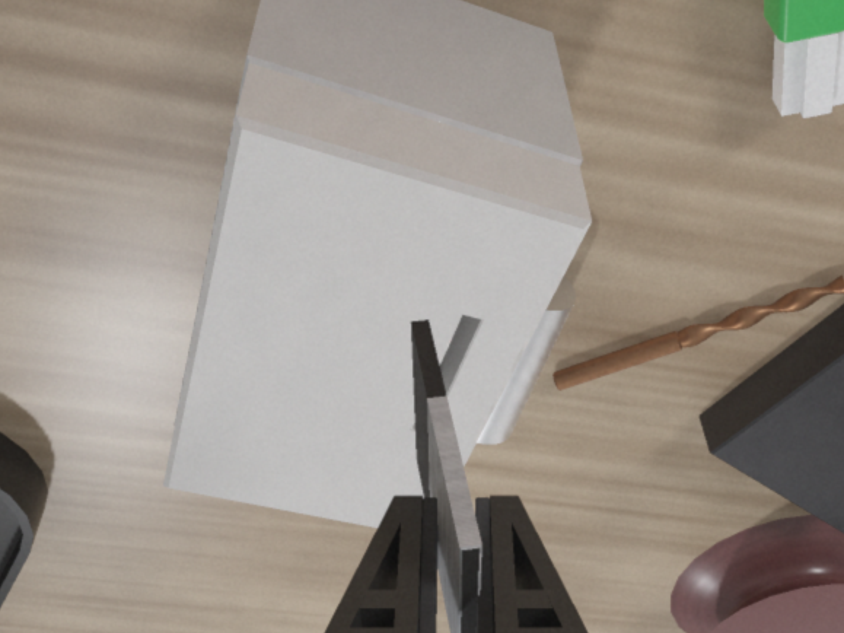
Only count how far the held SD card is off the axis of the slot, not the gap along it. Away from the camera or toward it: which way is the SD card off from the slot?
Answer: toward

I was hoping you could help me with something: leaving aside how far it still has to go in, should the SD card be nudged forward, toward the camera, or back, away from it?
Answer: back

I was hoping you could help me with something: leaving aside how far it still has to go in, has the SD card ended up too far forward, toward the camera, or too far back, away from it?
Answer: forward

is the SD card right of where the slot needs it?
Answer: no

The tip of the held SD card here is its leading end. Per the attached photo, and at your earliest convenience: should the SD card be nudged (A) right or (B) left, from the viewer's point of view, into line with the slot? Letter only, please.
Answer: A

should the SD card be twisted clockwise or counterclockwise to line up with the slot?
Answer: clockwise

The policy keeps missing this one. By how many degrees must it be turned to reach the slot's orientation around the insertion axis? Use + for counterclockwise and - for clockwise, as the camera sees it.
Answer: -19°

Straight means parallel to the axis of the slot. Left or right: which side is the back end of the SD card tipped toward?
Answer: Right

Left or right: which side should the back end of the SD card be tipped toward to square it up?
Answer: Left

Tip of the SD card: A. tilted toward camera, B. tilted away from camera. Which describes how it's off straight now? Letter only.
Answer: A

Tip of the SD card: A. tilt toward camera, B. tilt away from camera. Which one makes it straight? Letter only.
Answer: B

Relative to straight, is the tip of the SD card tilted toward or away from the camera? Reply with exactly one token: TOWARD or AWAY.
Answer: TOWARD
